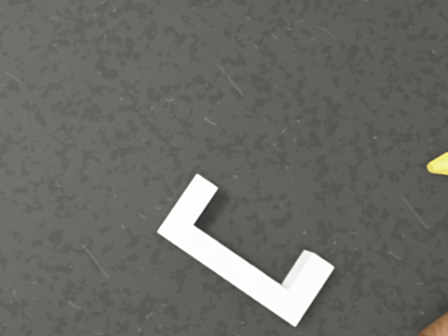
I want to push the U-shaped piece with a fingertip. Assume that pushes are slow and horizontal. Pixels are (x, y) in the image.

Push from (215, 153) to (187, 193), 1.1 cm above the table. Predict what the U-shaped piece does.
It slides, and turns counterclockwise by about 10° (seen from above).
